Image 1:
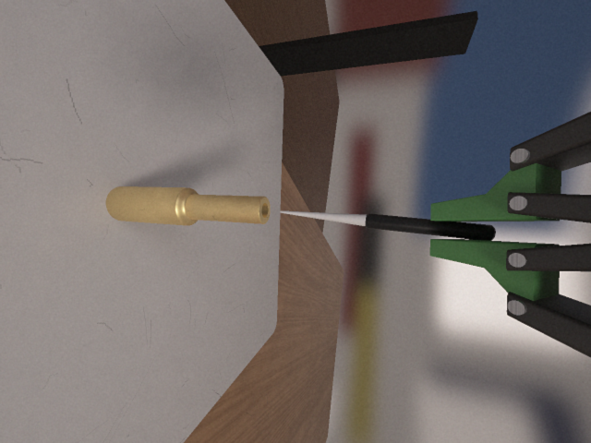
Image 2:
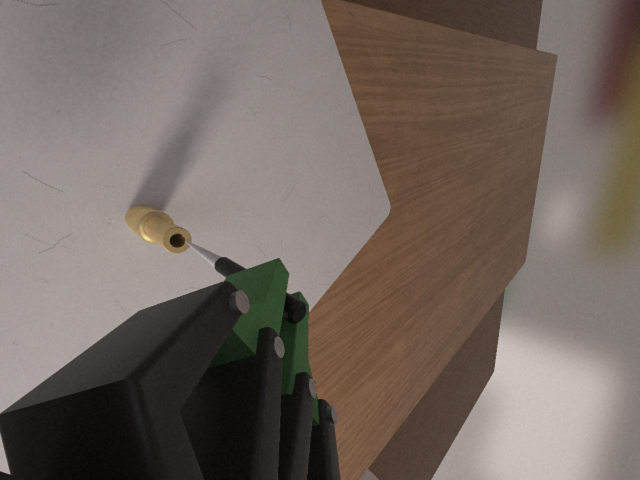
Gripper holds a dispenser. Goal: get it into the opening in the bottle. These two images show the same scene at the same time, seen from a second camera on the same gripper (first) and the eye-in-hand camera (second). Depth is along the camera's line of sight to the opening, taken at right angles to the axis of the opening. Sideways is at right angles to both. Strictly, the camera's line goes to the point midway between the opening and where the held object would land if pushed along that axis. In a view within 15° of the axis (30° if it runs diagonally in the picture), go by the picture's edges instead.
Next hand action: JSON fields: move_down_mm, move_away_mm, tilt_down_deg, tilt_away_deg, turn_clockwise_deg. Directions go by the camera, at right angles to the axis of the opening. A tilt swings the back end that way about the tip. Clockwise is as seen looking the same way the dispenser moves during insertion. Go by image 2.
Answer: {"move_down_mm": 2.0, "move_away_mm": -0.9, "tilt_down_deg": -1, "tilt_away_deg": -3, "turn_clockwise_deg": 0}

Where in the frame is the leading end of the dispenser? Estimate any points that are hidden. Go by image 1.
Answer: [280, 211]

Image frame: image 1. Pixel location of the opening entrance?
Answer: [265, 210]

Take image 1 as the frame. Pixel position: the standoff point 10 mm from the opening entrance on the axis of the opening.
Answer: [282, 211]

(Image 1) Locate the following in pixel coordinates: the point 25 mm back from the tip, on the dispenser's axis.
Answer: [326, 216]

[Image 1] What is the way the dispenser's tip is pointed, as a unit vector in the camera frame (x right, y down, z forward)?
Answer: [-0.95, -0.11, 0.29]

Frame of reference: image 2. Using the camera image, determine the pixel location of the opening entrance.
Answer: [177, 240]

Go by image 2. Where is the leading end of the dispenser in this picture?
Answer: [185, 241]

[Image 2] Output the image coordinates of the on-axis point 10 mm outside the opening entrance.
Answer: [183, 244]

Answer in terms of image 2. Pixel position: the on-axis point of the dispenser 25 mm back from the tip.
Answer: [203, 252]

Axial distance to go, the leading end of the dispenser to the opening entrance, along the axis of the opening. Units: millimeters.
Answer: 8.1 mm

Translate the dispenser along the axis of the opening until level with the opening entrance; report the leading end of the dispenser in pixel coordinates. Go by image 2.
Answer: [181, 238]

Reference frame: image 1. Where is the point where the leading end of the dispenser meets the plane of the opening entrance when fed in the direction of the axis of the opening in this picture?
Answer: [266, 211]

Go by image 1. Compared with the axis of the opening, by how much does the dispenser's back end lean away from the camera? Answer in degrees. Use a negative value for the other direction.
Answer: 0

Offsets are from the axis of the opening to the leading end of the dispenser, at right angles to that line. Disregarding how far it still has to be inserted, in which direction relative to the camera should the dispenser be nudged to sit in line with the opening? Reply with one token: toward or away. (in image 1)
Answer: toward

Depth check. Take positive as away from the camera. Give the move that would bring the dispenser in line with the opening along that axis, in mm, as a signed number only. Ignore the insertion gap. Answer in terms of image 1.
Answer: -2.1

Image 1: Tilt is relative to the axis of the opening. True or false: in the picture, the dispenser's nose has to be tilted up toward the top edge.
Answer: False
